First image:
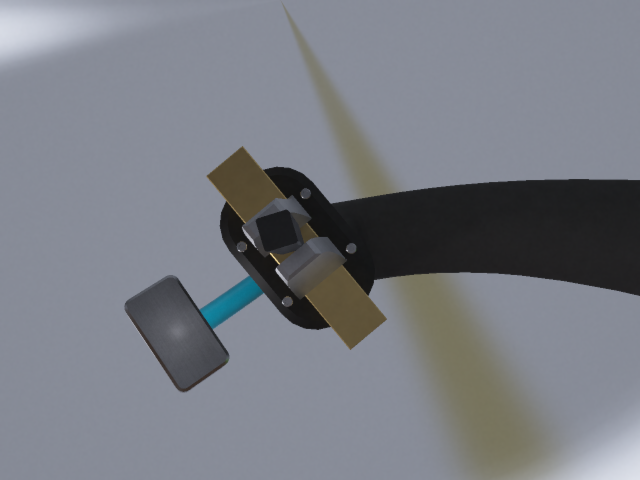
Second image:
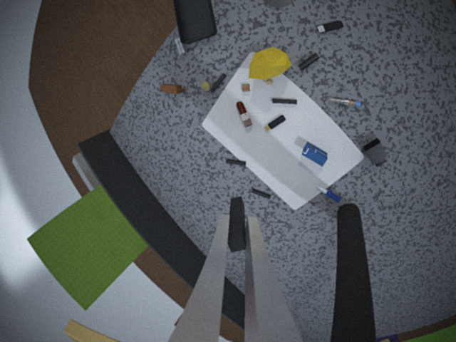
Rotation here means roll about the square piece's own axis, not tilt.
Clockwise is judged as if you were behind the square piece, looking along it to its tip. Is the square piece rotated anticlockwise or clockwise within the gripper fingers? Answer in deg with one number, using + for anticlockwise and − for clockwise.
23

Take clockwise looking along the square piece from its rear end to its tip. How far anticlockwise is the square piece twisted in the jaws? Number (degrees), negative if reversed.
23

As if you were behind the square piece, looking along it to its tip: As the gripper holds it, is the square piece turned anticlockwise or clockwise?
Anticlockwise

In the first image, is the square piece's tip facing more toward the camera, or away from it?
Toward

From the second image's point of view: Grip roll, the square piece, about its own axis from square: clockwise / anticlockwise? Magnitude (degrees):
Anticlockwise, 23 deg
